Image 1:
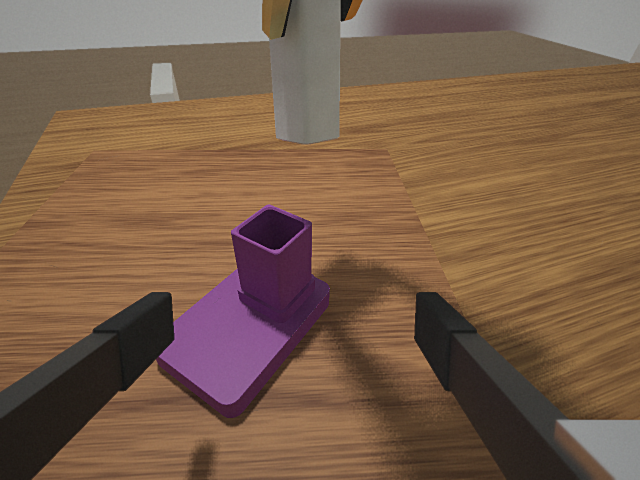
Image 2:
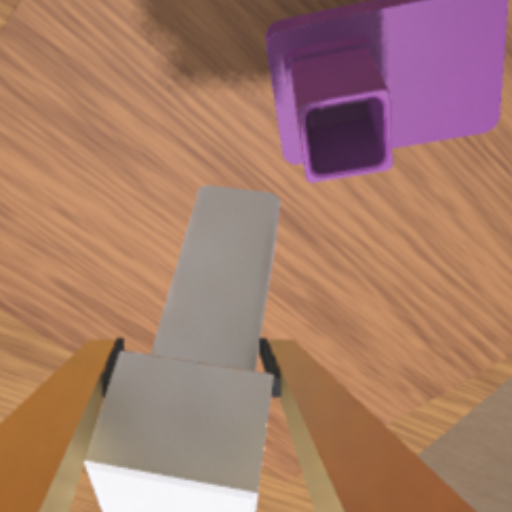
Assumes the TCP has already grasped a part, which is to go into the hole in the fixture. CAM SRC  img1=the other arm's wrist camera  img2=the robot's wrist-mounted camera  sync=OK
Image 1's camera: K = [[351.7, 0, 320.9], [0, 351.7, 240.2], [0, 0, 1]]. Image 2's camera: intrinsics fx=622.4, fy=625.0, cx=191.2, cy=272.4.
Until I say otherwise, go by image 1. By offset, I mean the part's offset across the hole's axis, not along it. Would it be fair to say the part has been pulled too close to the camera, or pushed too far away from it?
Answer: pushed

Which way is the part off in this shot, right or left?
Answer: It's off to the right.

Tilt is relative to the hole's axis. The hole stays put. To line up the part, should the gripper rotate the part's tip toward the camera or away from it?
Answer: Rotate the tip 13.7° away from the camera.
